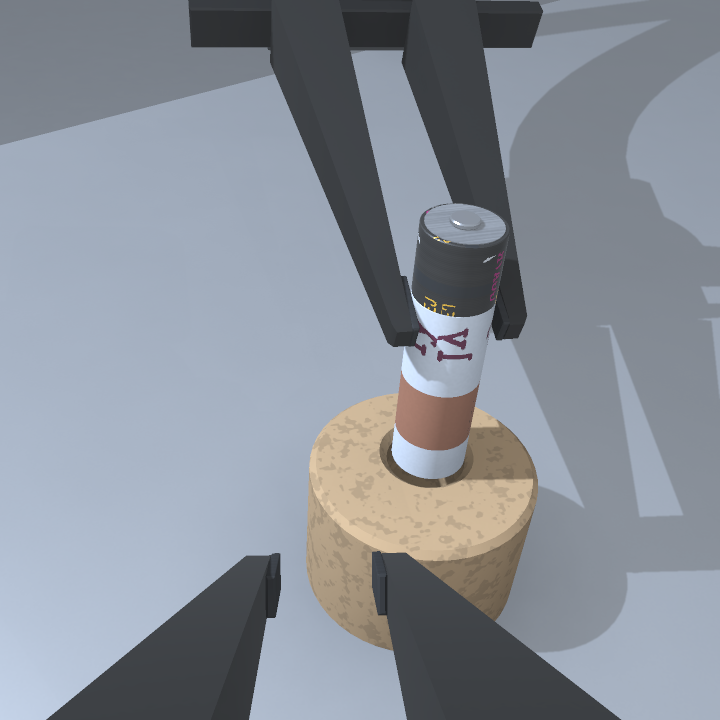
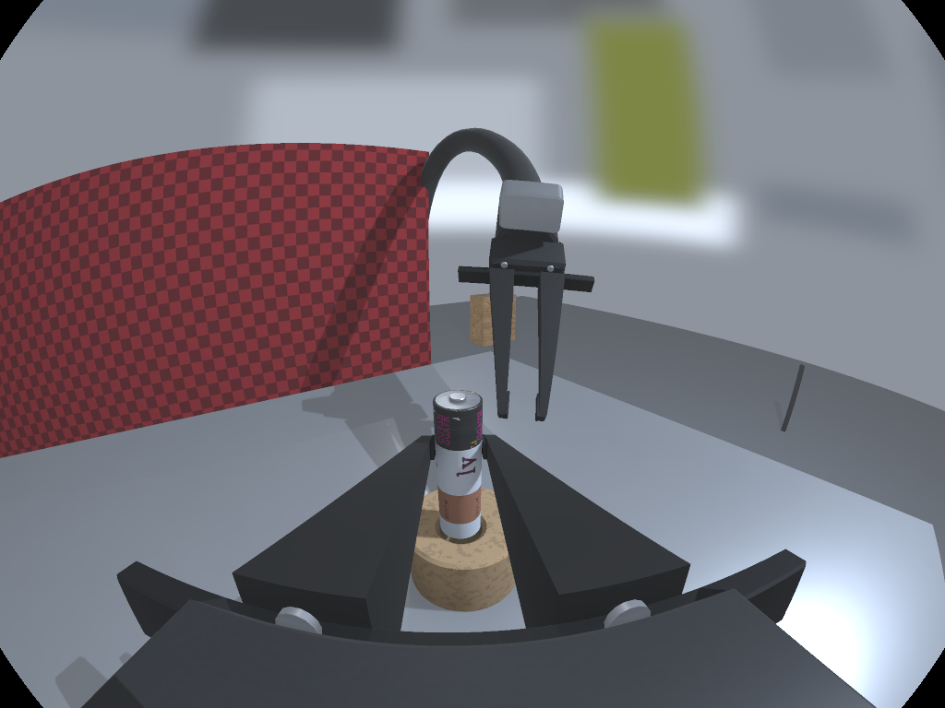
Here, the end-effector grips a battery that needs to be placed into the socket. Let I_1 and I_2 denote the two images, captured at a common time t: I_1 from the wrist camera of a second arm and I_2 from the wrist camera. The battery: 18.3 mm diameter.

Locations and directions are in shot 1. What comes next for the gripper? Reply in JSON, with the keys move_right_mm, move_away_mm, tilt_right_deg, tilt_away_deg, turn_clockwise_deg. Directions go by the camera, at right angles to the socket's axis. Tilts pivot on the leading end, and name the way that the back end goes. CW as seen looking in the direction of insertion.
{"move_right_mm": -0.4, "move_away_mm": 0.1, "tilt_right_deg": 0, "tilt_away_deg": 0, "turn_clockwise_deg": 0}
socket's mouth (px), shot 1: (426, 453)
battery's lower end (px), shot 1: (427, 453)
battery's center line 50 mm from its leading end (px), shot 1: (454, 285)
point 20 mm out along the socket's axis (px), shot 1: (435, 392)
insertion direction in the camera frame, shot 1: [-0.06, 0.78, 0.62]
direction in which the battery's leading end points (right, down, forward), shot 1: [-0.06, 0.78, 0.62]
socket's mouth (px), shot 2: (461, 525)
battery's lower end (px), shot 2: (460, 525)
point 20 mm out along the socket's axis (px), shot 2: (460, 493)
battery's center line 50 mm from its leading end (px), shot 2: (458, 434)
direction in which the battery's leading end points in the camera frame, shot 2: [0.00, 0.95, 0.30]
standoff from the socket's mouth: 0.2 mm
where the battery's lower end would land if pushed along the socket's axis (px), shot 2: (460, 525)
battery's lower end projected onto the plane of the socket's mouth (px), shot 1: (427, 453)
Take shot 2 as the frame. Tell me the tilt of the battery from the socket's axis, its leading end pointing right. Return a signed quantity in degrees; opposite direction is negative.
0
